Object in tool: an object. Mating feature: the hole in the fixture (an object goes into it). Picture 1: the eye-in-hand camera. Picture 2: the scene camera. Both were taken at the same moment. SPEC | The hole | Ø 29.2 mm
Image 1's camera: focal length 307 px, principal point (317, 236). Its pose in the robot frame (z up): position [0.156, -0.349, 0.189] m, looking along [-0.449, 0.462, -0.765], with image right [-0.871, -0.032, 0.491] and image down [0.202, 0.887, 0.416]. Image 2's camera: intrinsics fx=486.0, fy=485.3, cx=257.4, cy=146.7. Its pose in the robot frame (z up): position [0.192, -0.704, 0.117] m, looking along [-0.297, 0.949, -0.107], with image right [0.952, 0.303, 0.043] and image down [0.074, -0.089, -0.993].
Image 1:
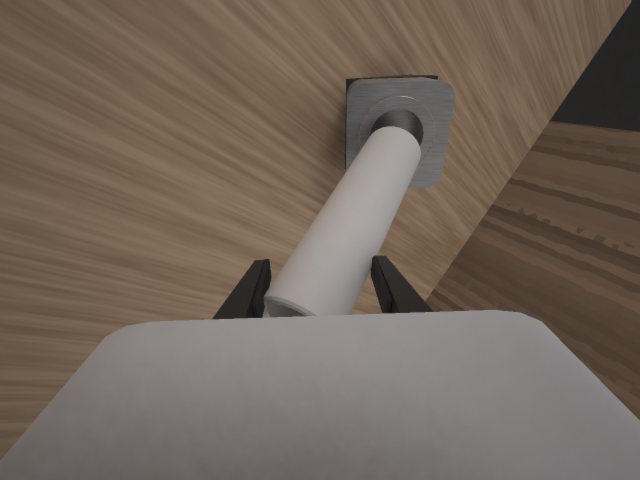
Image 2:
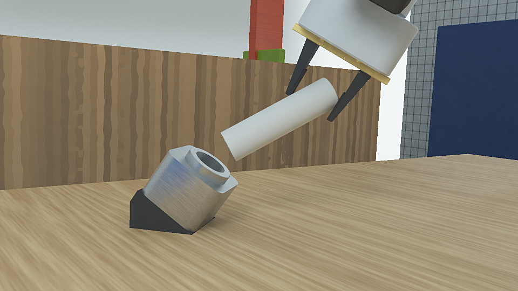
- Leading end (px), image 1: (392, 152)
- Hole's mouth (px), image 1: (396, 136)
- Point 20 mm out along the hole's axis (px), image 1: (402, 145)
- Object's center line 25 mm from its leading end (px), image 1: (376, 181)
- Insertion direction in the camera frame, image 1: [0.08, -0.49, 0.87]
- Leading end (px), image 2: (228, 147)
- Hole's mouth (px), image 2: (210, 161)
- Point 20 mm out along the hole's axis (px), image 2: (223, 143)
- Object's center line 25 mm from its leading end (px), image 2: (253, 133)
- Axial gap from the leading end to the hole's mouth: 19.2 mm
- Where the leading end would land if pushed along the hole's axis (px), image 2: (215, 164)
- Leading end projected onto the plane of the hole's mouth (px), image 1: (387, 143)
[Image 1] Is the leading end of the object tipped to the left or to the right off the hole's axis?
Right
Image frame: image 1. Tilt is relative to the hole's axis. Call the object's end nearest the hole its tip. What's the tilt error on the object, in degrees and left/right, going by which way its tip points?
22° right
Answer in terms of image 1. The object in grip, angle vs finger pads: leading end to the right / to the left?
Right
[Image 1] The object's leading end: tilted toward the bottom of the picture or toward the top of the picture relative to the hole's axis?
Up
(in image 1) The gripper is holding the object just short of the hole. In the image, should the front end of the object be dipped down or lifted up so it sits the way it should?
down
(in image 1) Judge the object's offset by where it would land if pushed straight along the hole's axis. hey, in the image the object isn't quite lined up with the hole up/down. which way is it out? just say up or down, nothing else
down
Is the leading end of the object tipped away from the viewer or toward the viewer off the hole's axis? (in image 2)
Toward
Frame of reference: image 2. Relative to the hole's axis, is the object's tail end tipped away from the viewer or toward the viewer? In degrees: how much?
16° away
